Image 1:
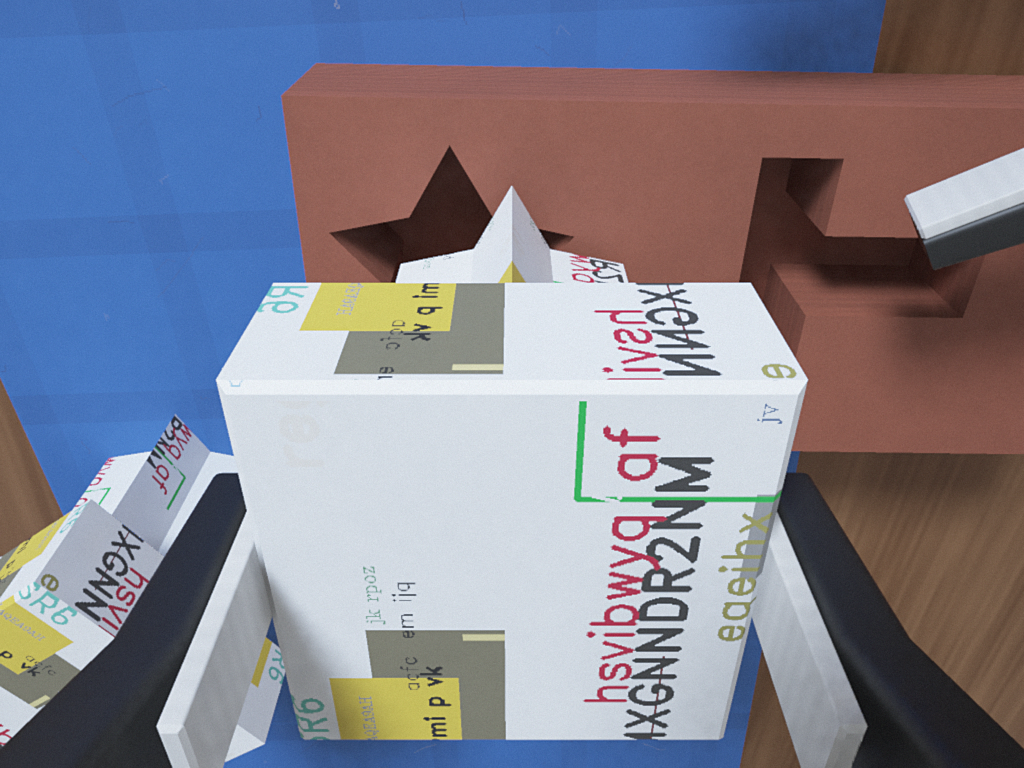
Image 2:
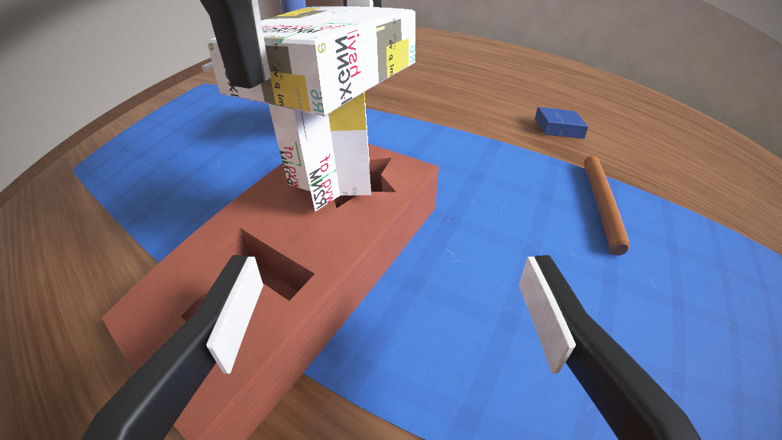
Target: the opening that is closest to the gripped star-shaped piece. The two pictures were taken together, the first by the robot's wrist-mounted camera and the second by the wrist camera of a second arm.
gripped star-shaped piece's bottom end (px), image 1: (511, 296)
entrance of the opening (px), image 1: (452, 271)
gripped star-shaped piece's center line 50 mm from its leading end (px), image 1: (511, 455)
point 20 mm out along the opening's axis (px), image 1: (445, 319)
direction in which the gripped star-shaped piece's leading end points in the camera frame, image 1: [0.00, -0.54, 0.84]
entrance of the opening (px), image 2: (354, 176)
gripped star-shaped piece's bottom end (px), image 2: (333, 180)
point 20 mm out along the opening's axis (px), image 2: (350, 141)
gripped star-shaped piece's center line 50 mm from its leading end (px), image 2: (318, 81)
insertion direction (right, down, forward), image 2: [0.02, 0.72, 0.70]
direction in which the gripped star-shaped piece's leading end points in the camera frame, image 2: [0.02, 0.72, 0.70]
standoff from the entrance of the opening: 3.6 mm
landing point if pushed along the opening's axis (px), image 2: (334, 186)
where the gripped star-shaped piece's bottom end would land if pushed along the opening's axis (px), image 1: (511, 288)
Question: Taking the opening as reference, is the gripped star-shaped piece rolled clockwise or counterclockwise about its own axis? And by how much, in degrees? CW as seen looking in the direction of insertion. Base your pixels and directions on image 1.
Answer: counterclockwise, 1 degree
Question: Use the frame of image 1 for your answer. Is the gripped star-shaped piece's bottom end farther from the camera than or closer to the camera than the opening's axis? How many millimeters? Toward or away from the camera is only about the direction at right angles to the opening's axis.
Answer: farther, 2.7 mm
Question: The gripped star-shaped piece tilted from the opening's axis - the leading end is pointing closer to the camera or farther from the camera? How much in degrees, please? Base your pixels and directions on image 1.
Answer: 0 degrees
